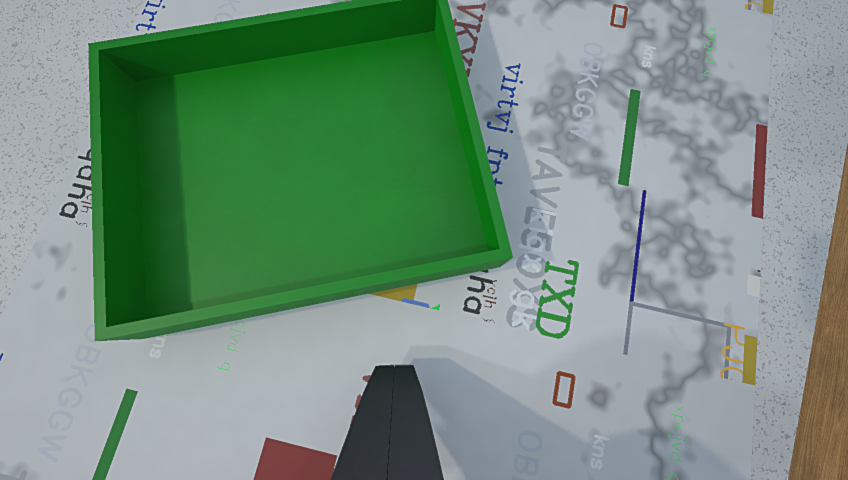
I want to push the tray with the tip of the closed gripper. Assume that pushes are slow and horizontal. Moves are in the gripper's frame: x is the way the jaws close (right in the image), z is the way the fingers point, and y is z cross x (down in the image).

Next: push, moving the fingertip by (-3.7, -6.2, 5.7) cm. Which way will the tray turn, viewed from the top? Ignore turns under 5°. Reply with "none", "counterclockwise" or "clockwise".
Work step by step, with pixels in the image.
The push goes from (395, 370) to (305, 163).
In the image, it goes mostly up.
The center of mass is at (301, 162). Projected to the push's height, it's at (298, 158).
The push's line passes through the center of mass.
Pushing up, through the center of mass, slides it with almost no turn.
Answer: none
